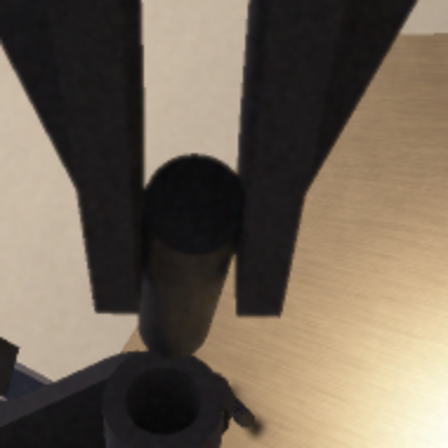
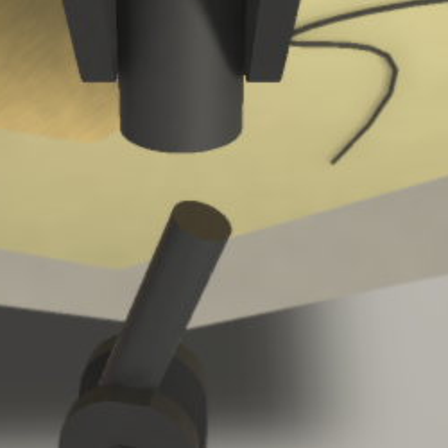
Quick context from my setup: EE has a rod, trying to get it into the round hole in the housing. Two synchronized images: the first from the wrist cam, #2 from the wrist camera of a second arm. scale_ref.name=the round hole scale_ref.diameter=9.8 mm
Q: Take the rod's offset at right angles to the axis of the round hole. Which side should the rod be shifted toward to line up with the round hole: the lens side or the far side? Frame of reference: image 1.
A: the lens side
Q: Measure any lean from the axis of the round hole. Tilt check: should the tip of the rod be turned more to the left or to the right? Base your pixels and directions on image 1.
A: right
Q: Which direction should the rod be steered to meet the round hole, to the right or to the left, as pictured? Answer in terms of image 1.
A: It should be steered to the left.
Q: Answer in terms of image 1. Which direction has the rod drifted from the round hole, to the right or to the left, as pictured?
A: It has drifted to the right.
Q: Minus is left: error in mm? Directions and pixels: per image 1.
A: 1 mm
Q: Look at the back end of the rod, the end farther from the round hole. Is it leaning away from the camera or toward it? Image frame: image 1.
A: Toward it
